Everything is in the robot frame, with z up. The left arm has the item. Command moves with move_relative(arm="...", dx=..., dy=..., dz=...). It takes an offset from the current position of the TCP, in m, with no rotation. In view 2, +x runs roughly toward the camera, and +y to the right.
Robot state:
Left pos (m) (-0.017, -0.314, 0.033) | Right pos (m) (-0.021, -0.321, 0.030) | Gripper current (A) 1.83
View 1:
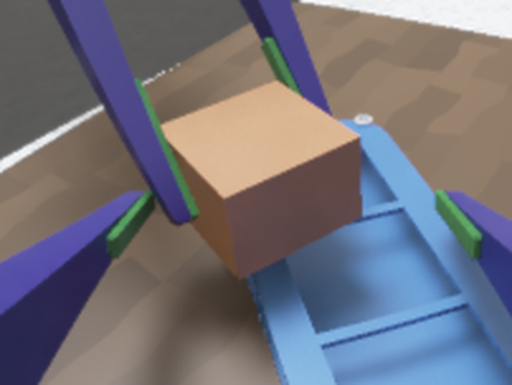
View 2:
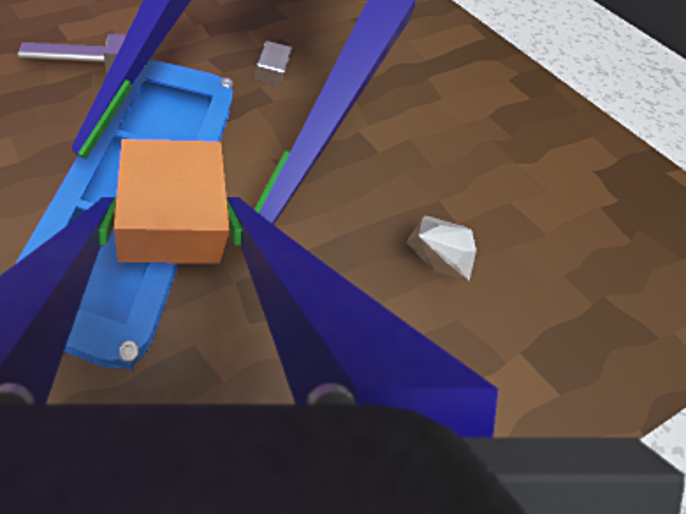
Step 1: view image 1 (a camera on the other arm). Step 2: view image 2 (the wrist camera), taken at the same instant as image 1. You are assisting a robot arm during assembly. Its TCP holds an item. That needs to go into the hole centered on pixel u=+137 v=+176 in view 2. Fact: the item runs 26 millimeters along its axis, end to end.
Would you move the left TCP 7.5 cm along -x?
move_relative(arm="left", dx=-0.075, dy=0.000, dz=0.000)
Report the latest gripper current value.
1.83 A
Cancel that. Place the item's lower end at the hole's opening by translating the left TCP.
move_relative(arm="left", dx=-0.026, dy=-0.016, dz=-0.010)
